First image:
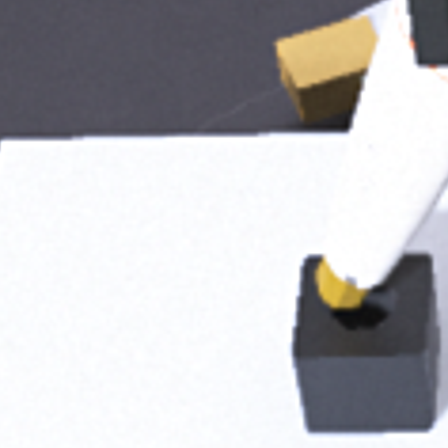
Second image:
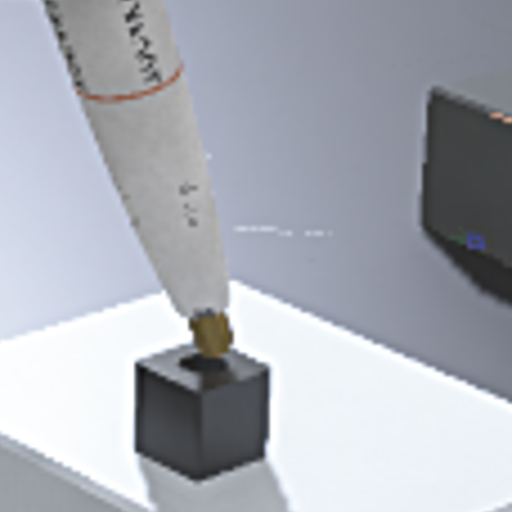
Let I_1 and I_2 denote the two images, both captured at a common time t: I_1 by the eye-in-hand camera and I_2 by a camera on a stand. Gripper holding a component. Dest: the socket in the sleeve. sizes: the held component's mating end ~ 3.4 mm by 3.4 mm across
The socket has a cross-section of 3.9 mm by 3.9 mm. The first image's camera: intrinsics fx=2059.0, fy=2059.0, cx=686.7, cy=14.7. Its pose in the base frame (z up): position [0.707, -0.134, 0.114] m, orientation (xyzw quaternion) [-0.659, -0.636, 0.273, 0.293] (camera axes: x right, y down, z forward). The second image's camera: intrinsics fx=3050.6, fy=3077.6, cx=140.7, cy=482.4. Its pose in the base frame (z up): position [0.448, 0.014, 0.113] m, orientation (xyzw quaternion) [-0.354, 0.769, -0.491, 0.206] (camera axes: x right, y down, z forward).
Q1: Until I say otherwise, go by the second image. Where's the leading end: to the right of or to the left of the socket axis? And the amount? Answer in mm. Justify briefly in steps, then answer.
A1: Leading end at [217, 349], socket at [203, 364]
Gap along the axis ≈ 1.0 mm
Pushed straight in, it lands at [217, 360]
Its miss has a component of 13.3 px to the right
Scale that way ≈ 11.73 px/mm
Offset = 13.3 / 11.73 = 1.1 mm
So: 1.1 mm right

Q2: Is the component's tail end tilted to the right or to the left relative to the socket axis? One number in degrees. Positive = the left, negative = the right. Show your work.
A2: Leading end at [217, 349]
30 mm back along its center line: [117, 45]
If it were straight, that would be at [233, 5]
The difference has a component of 112.5 px to the left
At about 12.45 px/mm, that's 112.5 / 12.45 = 9.0 mm
Its tail end leans asin(9.0 / 30) = 17° that way, so its leading end points to the right
So: 17

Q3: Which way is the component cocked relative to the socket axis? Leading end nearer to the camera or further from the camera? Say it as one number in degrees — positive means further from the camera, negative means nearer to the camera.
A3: 11

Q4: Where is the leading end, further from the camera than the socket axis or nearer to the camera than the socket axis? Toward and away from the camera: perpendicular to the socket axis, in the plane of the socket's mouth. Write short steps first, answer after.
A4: The second image: leading end at [217, 349], socket at [203, 364]
The first image: leading end at [339, 292], socket at [362, 303]
Let g be the gap along the axis, d the offset away from the second image's camera, and s the offset to the right in the second image
s ≈ 1.1 mm
In the second image it looks 1.3 mm out along the axis: 0.92 g + 0.4 d = 1.3
In the first image it looks -1.4 mm across the axis (right is positive): -0.81 d - 0.58 s = -1.4
Solving: g = 1.0 mm, d = 0.9 mm
So: further
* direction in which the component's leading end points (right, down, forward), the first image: [-0.36, 0.64, 0.67]
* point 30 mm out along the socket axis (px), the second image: [218, 20]
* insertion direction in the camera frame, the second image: [-0.03, 0.90, 0.43]
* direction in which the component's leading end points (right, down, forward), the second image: [0.28, 0.77, 0.57]
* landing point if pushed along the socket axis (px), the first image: [340, 302]
